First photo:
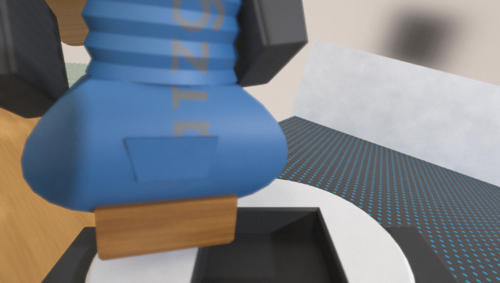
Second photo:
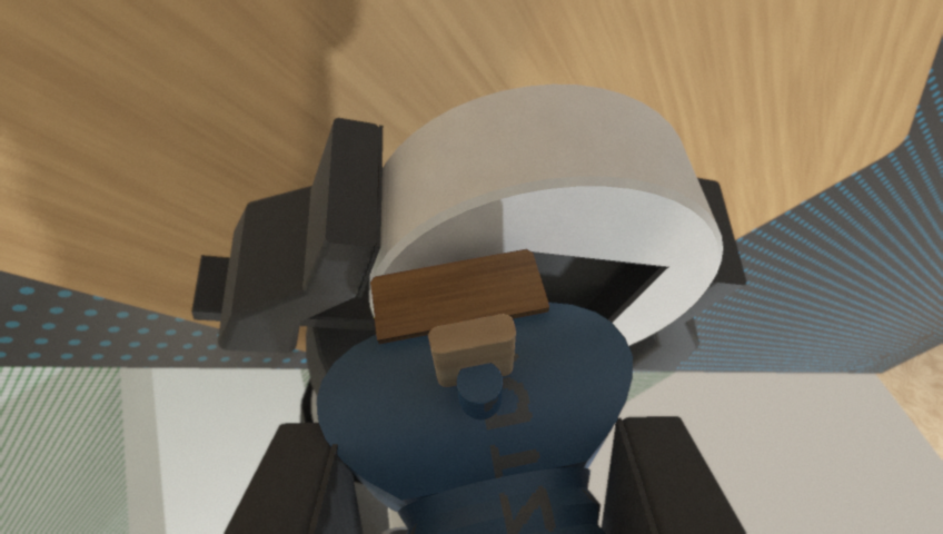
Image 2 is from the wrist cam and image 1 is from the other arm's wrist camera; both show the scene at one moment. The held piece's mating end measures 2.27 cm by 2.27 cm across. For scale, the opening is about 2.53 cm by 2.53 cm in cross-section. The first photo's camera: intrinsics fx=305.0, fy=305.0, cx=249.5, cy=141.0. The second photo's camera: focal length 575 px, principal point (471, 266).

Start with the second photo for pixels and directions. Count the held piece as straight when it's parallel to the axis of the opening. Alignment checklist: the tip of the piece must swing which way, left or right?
right

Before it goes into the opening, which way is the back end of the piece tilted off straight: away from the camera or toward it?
The back end is tilted 2° away from the camera.

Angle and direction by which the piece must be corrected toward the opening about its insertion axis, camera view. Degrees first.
19° clockwise

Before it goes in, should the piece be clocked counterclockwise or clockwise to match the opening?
clockwise

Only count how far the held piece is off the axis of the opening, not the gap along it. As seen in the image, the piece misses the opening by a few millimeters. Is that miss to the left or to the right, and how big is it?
To the left, 17 mm

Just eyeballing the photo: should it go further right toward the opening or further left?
It should go further right.

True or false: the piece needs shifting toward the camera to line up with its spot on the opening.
False

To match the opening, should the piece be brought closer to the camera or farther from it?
Farther

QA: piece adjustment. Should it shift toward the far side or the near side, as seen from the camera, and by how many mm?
Far side, 12 mm
